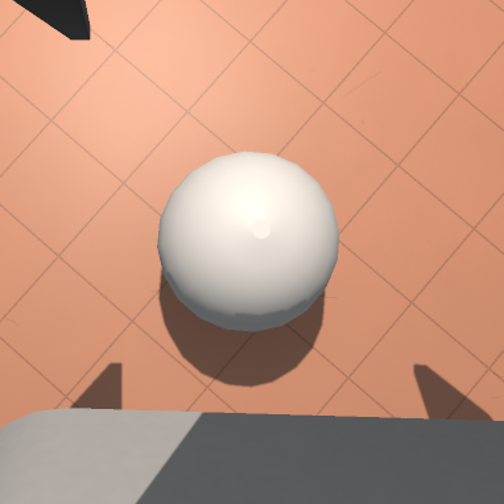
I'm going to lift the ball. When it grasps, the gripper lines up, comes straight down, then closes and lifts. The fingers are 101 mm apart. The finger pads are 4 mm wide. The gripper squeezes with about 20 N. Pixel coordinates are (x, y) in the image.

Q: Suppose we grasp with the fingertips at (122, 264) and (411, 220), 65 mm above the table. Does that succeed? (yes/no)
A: no
